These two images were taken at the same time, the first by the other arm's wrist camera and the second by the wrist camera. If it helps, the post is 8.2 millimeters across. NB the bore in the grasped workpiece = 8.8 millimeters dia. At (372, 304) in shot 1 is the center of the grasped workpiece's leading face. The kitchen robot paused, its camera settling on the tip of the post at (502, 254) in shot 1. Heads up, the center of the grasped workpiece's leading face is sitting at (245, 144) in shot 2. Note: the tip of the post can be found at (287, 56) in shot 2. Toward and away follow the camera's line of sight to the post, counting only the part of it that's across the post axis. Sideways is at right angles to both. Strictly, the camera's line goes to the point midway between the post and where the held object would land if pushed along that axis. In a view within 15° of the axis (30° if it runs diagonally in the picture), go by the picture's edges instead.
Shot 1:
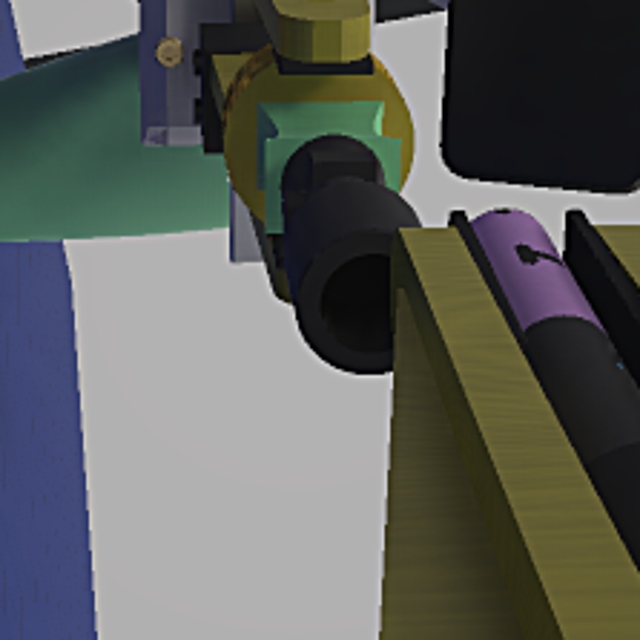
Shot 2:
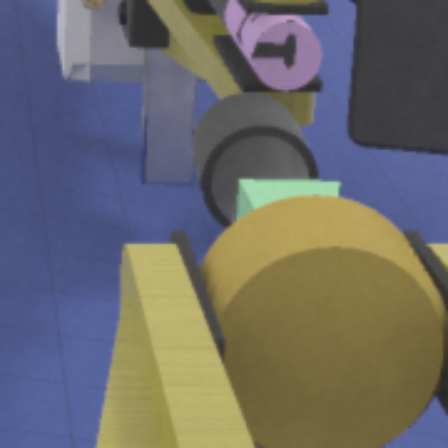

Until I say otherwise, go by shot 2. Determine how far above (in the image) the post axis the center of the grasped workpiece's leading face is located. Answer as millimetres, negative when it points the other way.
-11

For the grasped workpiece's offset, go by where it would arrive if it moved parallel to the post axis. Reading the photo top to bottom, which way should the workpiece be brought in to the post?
Toward the top
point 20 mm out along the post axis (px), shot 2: (321, 100)

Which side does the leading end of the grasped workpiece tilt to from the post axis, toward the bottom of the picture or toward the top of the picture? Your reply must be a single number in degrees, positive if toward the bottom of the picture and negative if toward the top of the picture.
0
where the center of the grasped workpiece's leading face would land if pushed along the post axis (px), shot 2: (245, 143)
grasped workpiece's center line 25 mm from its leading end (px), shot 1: (343, 217)
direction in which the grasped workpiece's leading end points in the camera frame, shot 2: [-0.03, -0.34, 0.94]
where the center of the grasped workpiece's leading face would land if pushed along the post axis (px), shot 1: (373, 306)

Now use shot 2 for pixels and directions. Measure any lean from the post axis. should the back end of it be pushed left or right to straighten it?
right

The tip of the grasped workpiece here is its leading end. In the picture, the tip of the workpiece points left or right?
right
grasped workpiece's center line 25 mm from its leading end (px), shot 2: (271, 211)
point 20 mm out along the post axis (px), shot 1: (463, 178)
